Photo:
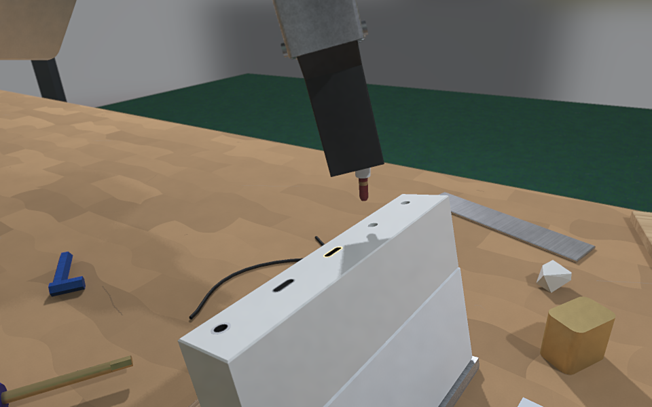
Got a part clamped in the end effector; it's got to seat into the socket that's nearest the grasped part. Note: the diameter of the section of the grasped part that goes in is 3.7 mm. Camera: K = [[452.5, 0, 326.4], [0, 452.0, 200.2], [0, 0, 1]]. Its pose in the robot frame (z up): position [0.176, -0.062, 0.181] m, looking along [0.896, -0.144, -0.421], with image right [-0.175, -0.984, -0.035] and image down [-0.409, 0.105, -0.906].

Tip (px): [364, 199]
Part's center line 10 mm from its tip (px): [363, 177]
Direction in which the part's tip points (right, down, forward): [0.08, 0.91, 0.42]
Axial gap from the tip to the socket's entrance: 11.4 mm
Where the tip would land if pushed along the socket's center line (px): [368, 225]
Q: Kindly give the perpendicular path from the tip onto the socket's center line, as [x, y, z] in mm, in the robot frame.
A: [-1.0, -1.4, 0.4]
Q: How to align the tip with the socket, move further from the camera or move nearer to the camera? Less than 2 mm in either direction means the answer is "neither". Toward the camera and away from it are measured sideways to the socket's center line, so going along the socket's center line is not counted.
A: neither
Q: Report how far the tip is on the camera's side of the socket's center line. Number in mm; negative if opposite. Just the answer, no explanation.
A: -0.7
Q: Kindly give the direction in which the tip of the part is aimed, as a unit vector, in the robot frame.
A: [-0.01, -0.04, -1.00]
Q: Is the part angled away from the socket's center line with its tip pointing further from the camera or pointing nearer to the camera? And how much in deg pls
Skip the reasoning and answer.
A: Further, 8 deg
